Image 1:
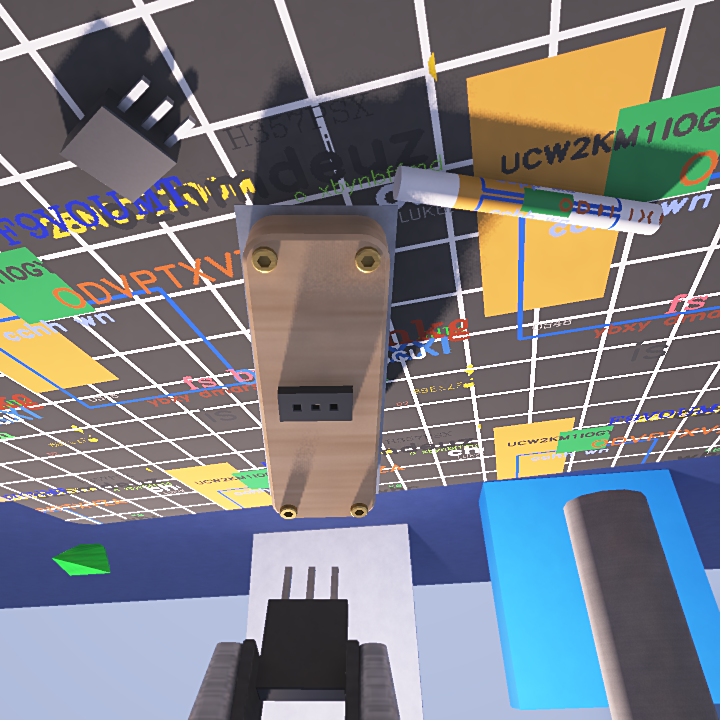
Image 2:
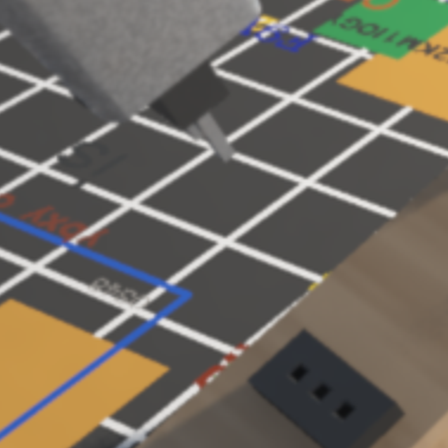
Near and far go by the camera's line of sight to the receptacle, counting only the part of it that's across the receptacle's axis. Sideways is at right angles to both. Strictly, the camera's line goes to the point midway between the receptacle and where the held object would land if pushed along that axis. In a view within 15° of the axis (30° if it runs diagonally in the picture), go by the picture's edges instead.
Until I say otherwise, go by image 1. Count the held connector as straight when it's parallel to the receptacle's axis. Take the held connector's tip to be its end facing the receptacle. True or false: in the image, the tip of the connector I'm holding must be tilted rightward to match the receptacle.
False
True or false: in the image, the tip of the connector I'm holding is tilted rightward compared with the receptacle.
True
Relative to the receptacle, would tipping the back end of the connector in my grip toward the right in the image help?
Yes
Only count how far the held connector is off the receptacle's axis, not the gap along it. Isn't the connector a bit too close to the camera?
No
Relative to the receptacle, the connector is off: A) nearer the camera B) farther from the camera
B
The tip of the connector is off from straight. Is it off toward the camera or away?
toward
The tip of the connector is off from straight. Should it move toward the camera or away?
away
